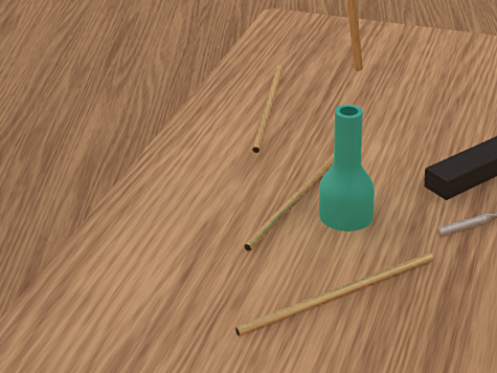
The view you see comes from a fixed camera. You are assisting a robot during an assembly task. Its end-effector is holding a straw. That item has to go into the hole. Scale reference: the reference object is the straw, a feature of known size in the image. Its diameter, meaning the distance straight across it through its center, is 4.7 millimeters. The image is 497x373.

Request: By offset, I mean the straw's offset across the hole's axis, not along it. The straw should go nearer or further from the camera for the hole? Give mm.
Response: Nearer, 3.7 mm.
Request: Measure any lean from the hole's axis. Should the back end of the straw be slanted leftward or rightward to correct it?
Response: It should be slanted rightward.
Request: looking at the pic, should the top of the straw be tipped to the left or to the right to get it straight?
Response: right
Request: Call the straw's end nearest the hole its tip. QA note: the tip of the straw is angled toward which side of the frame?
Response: Right
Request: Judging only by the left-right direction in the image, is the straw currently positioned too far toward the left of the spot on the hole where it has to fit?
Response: No
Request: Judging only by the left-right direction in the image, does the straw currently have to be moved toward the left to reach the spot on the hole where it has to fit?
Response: Yes
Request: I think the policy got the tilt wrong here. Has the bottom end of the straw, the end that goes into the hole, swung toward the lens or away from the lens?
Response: away
